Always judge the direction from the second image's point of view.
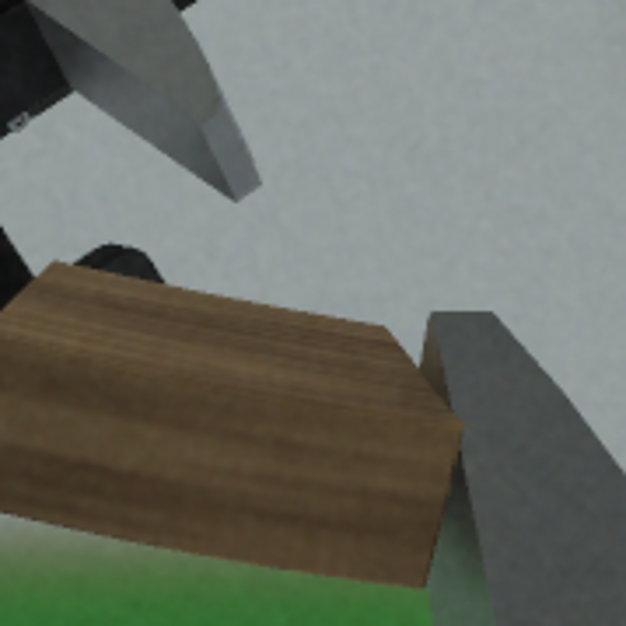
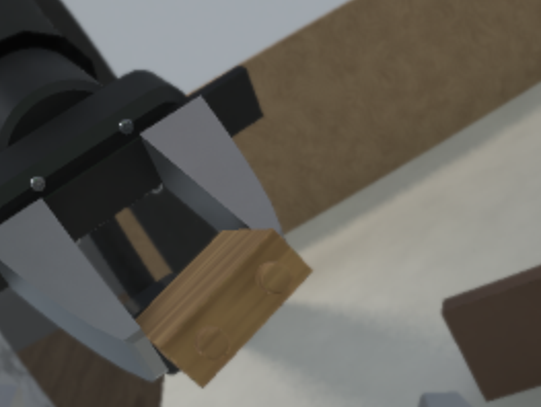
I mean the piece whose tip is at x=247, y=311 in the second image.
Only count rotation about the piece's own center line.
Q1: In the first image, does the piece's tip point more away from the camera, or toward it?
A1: Away
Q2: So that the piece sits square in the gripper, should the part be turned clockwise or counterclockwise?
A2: Clockwise
